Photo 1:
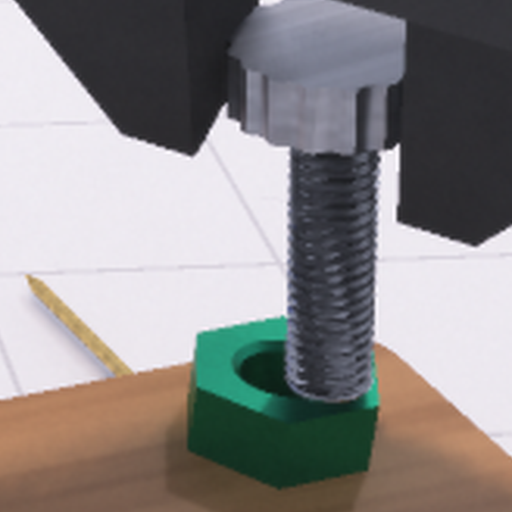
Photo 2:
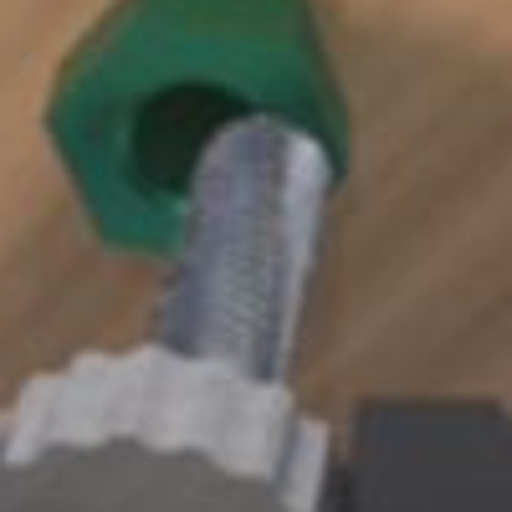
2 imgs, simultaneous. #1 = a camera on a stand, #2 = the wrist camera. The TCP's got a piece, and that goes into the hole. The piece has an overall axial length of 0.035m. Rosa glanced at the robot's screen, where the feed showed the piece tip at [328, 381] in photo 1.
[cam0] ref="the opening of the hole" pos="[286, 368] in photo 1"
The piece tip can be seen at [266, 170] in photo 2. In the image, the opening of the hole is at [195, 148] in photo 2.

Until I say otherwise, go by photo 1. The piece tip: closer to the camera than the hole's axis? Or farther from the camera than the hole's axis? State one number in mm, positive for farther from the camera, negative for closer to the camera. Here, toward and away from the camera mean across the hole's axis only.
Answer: -2.0

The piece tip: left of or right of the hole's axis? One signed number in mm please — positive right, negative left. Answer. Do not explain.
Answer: +4.0
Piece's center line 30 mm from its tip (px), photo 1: [336, 93]
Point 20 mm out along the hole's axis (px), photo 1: [315, 181]
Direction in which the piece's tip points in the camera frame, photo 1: [0.11, 0.87, 0.48]
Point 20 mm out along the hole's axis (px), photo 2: [163, 345]
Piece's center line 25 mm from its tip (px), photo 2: [189, 443]
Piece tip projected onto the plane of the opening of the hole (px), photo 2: [266, 165]
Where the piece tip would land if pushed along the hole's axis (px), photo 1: [328, 386]
